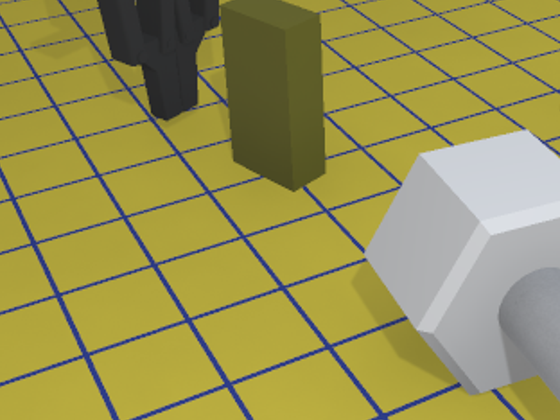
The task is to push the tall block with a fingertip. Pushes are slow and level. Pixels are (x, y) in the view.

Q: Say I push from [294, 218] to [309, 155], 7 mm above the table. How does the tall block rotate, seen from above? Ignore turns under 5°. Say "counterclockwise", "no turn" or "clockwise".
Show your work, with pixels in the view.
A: In the view, it goes mostly up.
The center of mass is at [274, 92]. Projected to the push's height, it's at [278, 152].
The push's line passes right of the center of mass.
Pushing up, right of the center of mass, turns it counterclockwise.
Answer: counterclockwise
